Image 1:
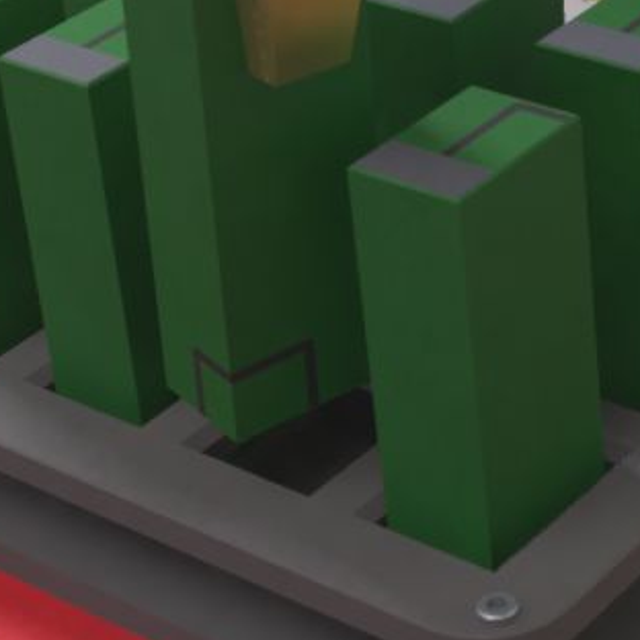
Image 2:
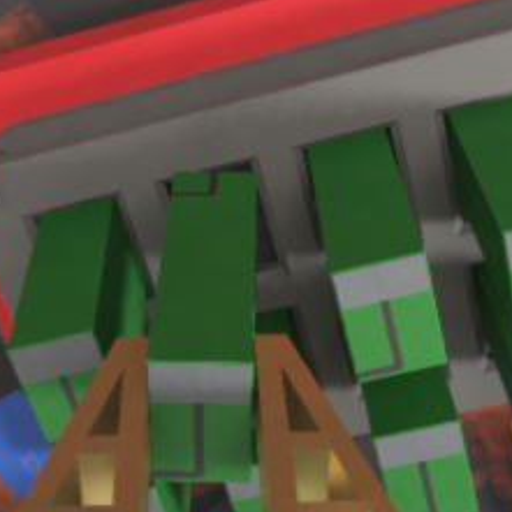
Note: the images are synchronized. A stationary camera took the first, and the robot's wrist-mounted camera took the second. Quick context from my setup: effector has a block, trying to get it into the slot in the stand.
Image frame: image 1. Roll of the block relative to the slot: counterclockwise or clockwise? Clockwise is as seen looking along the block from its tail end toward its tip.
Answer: clockwise
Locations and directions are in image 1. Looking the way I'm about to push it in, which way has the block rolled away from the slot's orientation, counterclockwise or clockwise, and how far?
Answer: Clockwise, 14.8°.
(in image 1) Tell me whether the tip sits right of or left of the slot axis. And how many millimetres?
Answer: 3.9 mm left
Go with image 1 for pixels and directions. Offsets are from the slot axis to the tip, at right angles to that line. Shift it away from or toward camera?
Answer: Away
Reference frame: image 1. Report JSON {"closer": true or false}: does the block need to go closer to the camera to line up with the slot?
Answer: {"closer": false}
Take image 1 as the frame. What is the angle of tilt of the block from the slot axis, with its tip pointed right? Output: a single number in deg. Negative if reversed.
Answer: -1.9
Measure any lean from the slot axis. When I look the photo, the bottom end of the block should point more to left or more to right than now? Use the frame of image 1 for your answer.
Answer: right
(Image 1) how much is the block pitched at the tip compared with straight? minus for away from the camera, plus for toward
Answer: -1.9°
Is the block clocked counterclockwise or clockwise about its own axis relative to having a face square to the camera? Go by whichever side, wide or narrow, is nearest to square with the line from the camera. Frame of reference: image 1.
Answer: counterclockwise
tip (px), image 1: [279, 380]
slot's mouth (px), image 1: [318, 413]
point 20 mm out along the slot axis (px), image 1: [299, 267]
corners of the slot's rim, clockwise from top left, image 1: [198, 441], [327, 346], [435, 385], [307, 485]
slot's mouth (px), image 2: [223, 230]
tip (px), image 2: [216, 224]
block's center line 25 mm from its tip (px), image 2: [210, 295]
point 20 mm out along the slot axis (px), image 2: [225, 283]
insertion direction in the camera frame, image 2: [0.00, -0.53, 0.85]
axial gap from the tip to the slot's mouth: 7.8 mm
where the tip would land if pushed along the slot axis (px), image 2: [215, 205]
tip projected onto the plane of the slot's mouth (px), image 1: [287, 436]
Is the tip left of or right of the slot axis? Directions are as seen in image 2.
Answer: left
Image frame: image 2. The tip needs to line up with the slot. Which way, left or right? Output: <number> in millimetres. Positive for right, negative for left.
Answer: 1.4
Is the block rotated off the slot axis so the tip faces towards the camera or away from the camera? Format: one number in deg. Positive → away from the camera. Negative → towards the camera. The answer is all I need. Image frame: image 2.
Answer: -0.7
